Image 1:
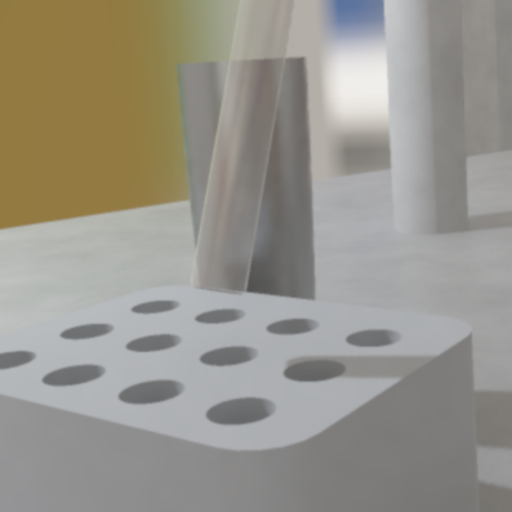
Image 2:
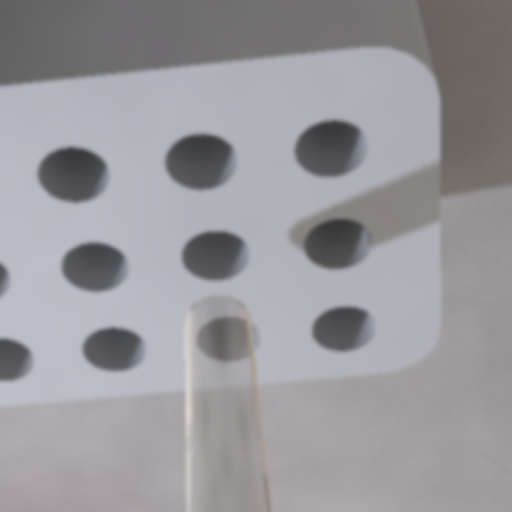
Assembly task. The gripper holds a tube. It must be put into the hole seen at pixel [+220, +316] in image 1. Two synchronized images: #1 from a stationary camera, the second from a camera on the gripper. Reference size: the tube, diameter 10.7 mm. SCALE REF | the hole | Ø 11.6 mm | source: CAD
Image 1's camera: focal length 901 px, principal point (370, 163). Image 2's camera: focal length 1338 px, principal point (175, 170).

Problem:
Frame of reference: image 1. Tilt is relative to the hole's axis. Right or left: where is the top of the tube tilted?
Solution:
right

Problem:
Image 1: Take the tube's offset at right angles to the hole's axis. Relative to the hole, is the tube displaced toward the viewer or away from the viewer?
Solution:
Toward the viewer

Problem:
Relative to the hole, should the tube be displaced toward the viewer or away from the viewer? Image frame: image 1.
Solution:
Away from the viewer

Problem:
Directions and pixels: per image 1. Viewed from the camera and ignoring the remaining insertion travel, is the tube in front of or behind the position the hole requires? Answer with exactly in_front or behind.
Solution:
in_front

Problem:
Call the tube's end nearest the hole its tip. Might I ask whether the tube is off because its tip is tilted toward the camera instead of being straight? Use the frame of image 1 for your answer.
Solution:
Yes

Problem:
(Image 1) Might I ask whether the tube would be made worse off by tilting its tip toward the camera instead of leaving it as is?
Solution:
Yes
